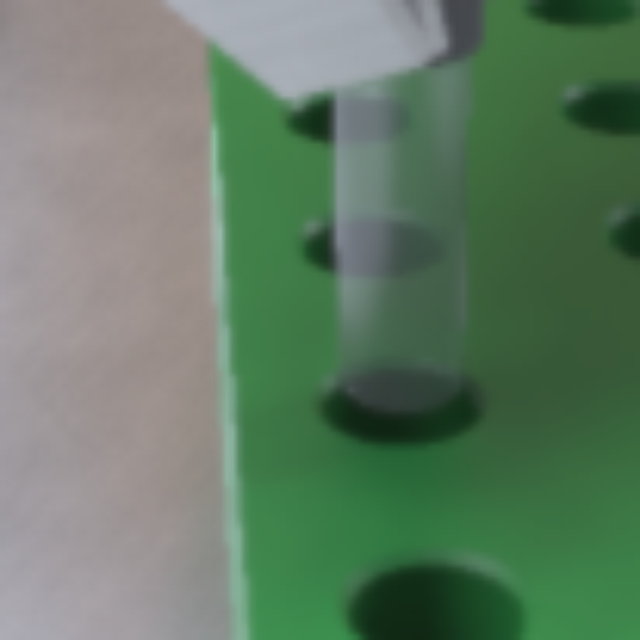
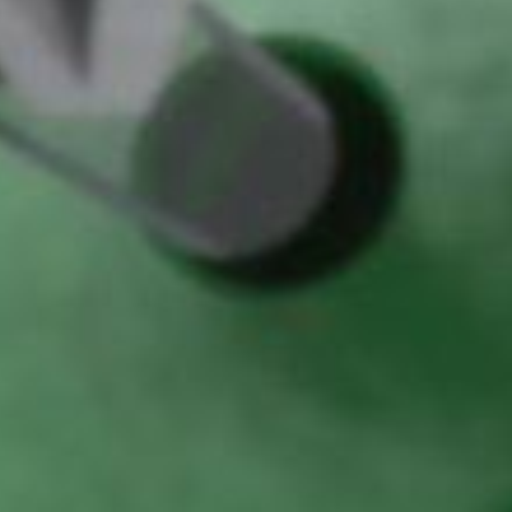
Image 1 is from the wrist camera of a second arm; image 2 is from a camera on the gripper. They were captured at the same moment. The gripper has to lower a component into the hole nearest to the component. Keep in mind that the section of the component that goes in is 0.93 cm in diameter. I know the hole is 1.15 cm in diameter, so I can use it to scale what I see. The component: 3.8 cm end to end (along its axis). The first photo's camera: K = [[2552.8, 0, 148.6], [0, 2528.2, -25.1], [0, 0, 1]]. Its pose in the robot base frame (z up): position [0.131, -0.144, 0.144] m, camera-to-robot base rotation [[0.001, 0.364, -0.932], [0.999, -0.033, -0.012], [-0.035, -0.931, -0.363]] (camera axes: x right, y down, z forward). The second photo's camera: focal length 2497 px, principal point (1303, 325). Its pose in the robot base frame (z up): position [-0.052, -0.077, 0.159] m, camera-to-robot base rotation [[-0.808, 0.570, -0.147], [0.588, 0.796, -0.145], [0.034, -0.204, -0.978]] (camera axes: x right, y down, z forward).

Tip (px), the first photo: (400, 383)
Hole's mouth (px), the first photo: (399, 400)
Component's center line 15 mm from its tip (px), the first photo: (401, 202)
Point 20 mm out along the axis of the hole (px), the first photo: (400, 160)
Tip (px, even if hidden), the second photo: (237, 162)
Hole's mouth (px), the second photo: (269, 164)
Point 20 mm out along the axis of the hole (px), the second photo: (79, 27)
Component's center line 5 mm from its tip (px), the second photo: (194, 132)
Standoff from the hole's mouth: 2.0 mm
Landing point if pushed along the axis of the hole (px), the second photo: (253, 174)
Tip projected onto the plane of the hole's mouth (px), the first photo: (400, 406)
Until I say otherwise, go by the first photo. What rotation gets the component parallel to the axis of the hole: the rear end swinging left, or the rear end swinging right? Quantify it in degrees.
0°
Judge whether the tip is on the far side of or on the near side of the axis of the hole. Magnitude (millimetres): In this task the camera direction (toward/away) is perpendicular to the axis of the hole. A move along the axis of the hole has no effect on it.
Near side, 0.8 mm
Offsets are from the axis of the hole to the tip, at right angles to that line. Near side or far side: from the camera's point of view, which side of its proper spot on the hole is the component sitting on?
Near side
